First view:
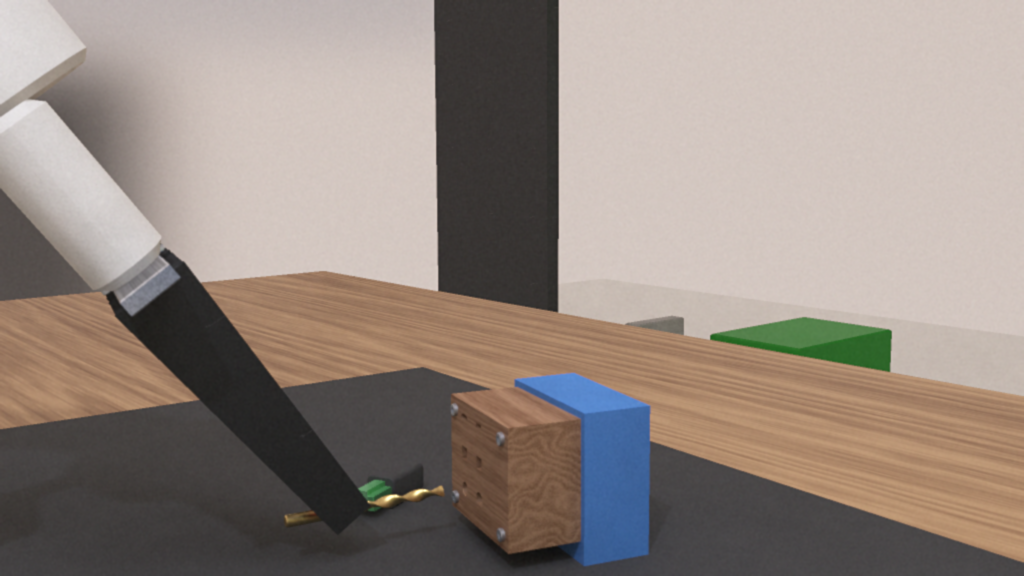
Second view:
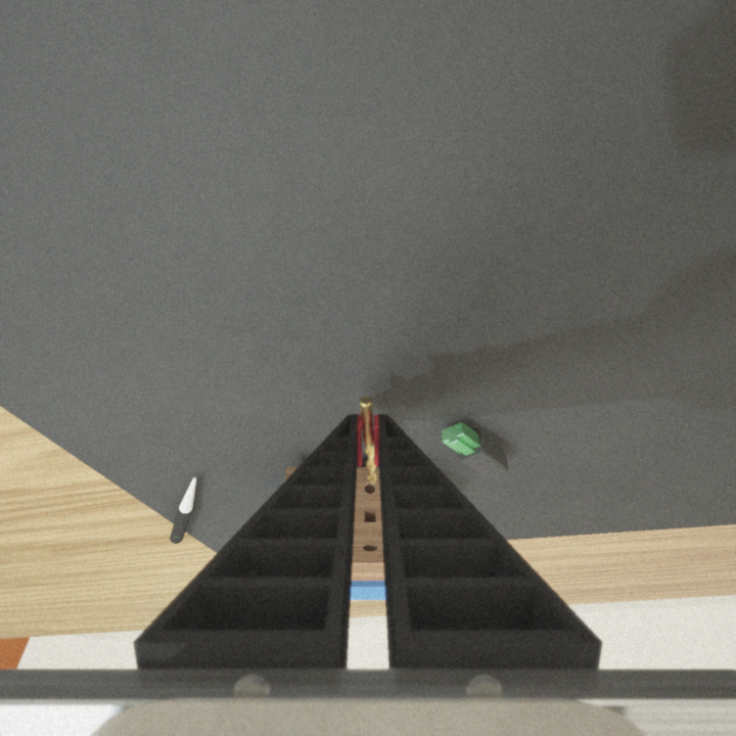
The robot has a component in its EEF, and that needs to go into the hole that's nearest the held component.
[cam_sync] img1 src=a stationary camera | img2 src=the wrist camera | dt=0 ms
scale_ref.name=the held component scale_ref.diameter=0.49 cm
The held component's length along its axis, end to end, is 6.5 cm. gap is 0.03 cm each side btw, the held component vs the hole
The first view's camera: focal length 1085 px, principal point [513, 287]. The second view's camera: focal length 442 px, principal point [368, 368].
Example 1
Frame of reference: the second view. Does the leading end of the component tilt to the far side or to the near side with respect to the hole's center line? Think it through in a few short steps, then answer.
Leading end at [371, 480]
50 mm back along its center line: [367, 422]
If it were straight, that would be at [372, 425]
The difference has a component of 3.2 px to the far side
At about 2.07 px/mm, that's 3.2 / 2.07 = 1.5 mm
Its rear end leans asin(1.5 / 50) = 2° that way, so its leading end points to the near side
Answer: near side
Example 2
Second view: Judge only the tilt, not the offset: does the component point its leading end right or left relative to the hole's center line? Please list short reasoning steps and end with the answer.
Leading end at [371, 480]
50 mm back along its center line: [367, 422]
If it were straight, that would be at [372, 425]
The difference has a component of 5.4 px left
At about 2.44 px/mm, that's 5.4 / 2.44 = 2.2 mm
Its rear end leans asin(2.2 / 50) = 3° that way, so its leading end points right
Answer: right
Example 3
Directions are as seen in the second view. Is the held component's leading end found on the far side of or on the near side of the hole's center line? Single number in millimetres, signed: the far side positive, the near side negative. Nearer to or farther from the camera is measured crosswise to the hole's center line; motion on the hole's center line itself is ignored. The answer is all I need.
0.0
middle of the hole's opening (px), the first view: [465, 488]
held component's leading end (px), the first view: [442, 491]
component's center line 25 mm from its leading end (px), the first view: [384, 502]
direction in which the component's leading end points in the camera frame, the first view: [0.90, -0.10, 0.43]
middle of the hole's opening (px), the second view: [370, 488]
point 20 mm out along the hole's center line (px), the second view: [370, 470]
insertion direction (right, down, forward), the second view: [0.00, 0.64, 0.77]
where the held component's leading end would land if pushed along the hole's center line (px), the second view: [371, 488]
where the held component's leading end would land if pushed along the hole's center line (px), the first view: [464, 488]
